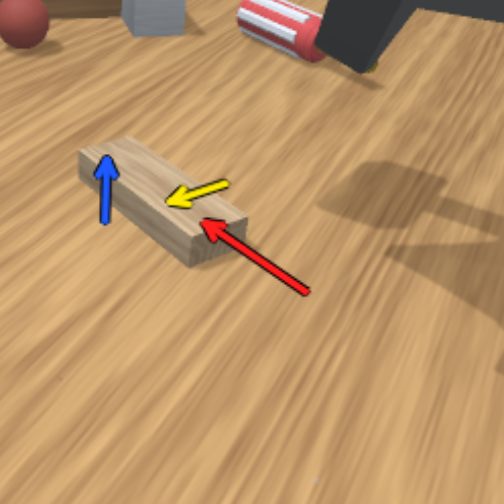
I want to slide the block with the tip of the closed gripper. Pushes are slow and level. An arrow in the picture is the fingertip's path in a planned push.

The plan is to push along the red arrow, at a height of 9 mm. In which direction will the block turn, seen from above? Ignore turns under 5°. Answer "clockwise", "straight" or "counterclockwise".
straight
